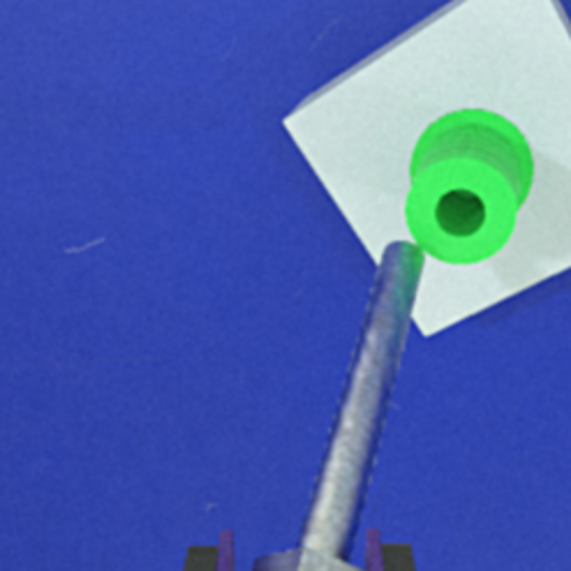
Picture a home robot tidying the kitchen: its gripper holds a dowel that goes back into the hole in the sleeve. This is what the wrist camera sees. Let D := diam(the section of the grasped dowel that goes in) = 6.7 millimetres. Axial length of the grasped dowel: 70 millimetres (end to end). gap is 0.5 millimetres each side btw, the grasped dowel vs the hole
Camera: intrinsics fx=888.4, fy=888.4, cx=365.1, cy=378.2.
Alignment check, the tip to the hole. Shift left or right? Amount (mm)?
right, 6 mm

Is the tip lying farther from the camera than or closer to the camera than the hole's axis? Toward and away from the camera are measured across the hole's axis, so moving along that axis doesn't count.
farther

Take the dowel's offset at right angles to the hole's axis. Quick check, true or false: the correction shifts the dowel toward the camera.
True

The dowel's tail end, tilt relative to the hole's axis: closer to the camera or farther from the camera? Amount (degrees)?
farther, 19°

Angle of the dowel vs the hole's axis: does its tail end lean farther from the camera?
yes

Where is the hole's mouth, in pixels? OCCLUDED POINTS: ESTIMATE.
(460, 213)

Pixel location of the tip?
(404, 256)

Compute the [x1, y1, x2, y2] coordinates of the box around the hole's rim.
[434, 188, 485, 237]

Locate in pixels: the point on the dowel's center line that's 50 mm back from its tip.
(325, 542)

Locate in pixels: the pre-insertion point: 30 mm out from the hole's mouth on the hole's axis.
(437, 301)

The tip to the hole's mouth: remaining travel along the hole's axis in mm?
2 mm

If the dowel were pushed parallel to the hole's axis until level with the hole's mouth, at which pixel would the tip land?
(406, 251)

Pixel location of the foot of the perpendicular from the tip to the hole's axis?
(458, 218)
